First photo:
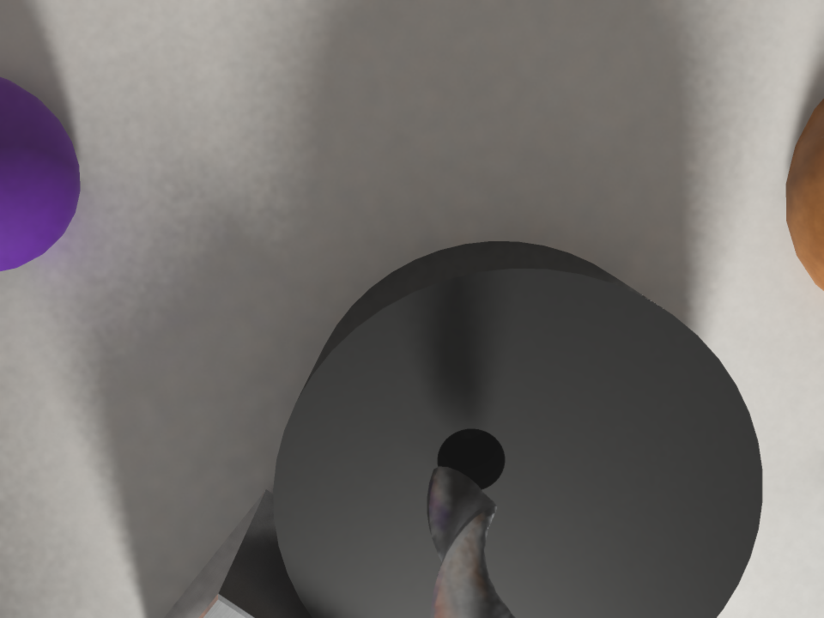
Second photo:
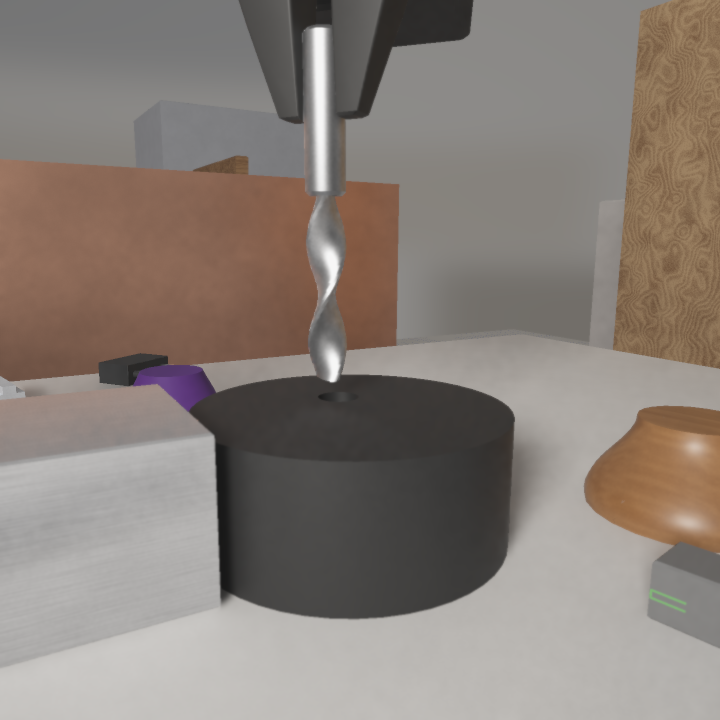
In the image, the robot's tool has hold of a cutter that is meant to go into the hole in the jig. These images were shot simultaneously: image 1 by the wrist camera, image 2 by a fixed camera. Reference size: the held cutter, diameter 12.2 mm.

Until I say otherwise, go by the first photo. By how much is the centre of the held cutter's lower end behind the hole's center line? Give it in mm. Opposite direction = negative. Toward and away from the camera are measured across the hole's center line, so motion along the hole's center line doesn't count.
2.0

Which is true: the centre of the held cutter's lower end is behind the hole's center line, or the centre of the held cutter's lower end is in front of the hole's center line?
Behind

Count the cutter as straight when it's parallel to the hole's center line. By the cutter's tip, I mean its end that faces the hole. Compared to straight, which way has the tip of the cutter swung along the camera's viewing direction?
Toward the camera

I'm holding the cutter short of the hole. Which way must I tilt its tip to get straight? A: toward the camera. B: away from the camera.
B
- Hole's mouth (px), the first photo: (471, 460)
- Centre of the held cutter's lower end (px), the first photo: (459, 487)
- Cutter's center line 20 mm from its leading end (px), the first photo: (466, 552)
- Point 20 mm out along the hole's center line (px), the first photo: (479, 513)
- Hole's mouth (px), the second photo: (338, 396)
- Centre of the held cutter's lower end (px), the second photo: (327, 377)
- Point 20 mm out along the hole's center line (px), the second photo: (338, 334)
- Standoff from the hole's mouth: 6.6 mm
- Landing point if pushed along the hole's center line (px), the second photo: (327, 397)
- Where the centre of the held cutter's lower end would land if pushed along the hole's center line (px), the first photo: (457, 471)
